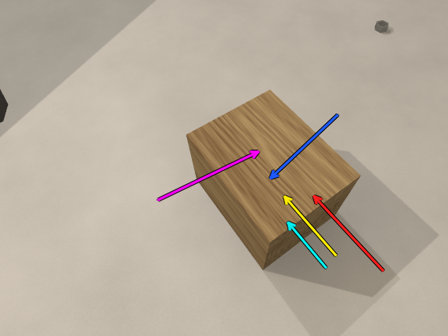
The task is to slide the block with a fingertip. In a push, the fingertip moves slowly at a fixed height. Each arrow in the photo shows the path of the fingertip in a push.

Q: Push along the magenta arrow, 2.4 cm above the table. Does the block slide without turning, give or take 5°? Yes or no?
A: No

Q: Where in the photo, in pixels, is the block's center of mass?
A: (266, 177)

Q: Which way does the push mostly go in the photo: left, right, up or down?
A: right
